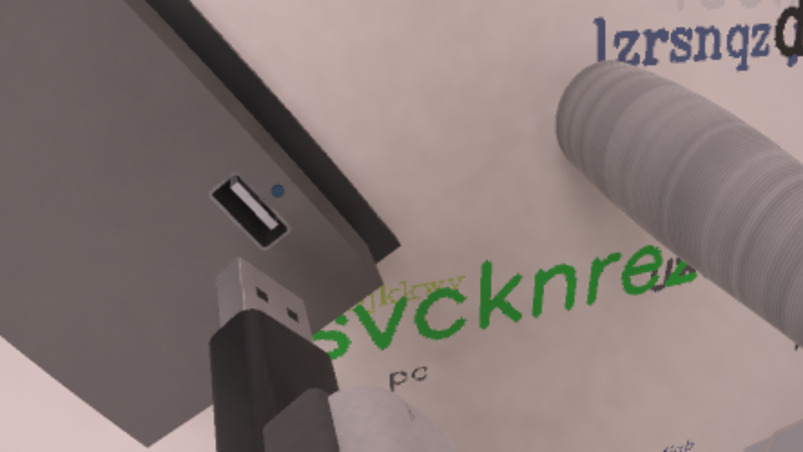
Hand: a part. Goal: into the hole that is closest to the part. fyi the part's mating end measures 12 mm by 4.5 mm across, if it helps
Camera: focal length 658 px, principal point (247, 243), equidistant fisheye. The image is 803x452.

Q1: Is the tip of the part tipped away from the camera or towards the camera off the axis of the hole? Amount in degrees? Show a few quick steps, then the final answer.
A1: If it were straight, the part would be seen about 33° from end-on
It's seen about 38° from end-on
Its tail end leans 38 - 33 = 5° away from the camera, so its tip points towards the camera
Answer: 5 deg towards
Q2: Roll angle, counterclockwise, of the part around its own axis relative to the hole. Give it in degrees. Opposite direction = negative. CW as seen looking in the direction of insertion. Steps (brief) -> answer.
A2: Across its tip, its midline runs from (249, 299) to (272, 277)
Matched to the hole, that would run from (247, 297) to (273, 279)
So it's rolled about 8° counterclockwise
Answer: 8
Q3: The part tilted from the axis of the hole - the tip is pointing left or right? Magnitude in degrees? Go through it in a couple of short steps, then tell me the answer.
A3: Tip at (260, 288)
20 mm back along its center line: (279, 399)
If it were straight, that would be at (274, 387)
The difference has a component of 3.8 px right
At about 9.22 px/mm, that's 3.8 / 9.22 = 0.4 mm
Its tail end leans asin(0.4 / 20) = 1° that way, so its tip points left
Answer: 1 deg left
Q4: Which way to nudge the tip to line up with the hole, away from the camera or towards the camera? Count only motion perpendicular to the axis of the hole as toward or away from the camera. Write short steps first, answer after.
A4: Tip at (260, 288), hole at (250, 212)
Gap along the axis ≈ 16.2 mm
Pushed straight in, it lands at (252, 232)
Its miss has a component of 20.2 px away from the camera
Scale that way ≈ 5.85 px/mm
Offset = 20.2 / 5.85 = 3.5 mm
Answer: Towards
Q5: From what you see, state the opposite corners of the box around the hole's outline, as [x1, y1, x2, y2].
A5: [210, 173, 289, 248]
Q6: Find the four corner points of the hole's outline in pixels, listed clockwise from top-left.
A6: (210, 194), (236, 173), (289, 229), (264, 248)
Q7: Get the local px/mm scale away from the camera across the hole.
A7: 5.9
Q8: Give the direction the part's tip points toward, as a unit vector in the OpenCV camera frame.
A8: [-0.09, -0.56, 0.83]
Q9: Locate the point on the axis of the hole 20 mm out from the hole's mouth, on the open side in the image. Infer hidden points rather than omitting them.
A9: (260, 281)
